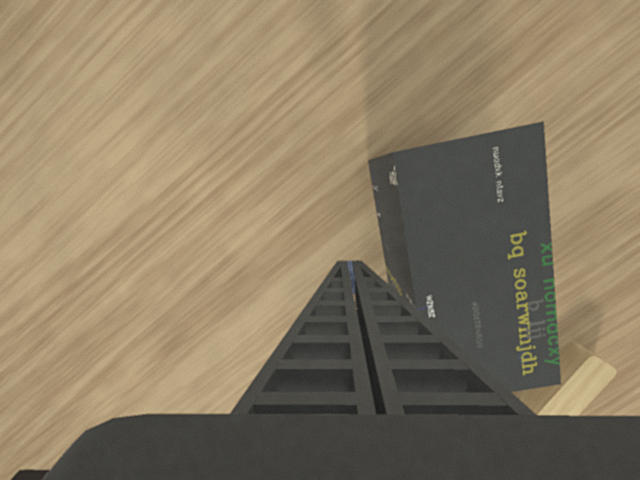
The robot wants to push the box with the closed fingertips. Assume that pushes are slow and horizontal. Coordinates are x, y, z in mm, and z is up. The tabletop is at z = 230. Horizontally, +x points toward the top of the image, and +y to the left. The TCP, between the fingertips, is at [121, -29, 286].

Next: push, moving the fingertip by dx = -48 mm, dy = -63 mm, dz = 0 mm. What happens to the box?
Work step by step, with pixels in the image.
The push goes from [349, 266] to [469, 355].
In the image, it goes mostly right.
The center of mass is at [447, 252]. Projected to the push's height, it's at [458, 259].
The push's line passes below the center of mass.
Pushing right, below the center of mass, turns it counterclockwise.
Answer: It slides, and turns counterclockwise by about 25° (seen from above).

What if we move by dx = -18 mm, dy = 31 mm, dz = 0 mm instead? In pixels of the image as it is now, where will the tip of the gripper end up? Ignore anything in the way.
[287, 299]
